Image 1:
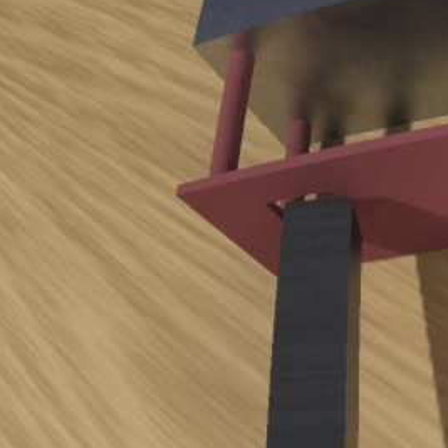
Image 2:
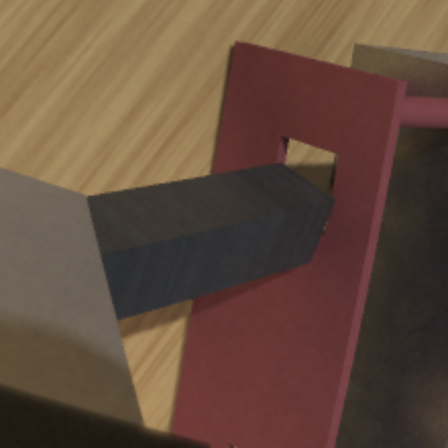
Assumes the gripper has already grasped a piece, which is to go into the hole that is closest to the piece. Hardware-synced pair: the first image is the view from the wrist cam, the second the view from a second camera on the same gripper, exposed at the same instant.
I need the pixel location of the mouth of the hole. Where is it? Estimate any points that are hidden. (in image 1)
[314, 214]
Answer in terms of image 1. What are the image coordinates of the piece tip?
[324, 218]
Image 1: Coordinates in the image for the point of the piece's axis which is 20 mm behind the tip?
[318, 320]
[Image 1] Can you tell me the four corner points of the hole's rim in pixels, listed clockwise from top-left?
[264, 204], [330, 190], [362, 224], [299, 236]
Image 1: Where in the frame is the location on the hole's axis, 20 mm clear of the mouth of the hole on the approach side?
[306, 319]
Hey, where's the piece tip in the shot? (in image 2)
[297, 212]
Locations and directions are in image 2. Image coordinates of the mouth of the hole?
[302, 184]
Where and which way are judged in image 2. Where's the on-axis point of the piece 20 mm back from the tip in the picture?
[208, 233]
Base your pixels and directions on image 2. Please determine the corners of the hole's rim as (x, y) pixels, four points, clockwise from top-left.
[280, 135], [339, 154], [324, 235], [267, 212]
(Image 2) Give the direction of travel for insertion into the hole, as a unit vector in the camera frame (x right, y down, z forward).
[0.73, 0.05, 0.68]
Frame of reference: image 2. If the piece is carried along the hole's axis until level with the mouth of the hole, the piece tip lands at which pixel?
[310, 211]
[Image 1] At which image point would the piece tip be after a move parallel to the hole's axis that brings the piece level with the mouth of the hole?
[325, 203]
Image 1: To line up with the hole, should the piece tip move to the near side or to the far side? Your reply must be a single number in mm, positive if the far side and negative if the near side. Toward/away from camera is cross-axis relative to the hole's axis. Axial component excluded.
4
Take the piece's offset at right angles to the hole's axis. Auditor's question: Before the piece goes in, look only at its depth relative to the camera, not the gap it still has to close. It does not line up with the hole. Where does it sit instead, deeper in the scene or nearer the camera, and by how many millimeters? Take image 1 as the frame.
Nearer the camera, 4 mm
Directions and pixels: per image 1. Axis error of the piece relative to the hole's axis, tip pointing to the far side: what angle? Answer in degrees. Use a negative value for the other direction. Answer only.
8.1
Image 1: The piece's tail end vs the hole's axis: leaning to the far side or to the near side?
near side
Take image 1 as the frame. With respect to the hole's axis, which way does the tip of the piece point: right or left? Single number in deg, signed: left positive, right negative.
0.4
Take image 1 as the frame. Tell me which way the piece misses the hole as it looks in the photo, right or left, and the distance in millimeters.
Right, 2 millimeters
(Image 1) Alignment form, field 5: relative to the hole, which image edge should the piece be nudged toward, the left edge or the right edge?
Left edge
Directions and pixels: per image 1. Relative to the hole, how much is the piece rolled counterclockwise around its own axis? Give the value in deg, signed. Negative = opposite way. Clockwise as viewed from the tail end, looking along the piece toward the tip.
-15.6
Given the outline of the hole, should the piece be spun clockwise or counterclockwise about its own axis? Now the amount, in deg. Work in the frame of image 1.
15.6 degrees counterclockwise
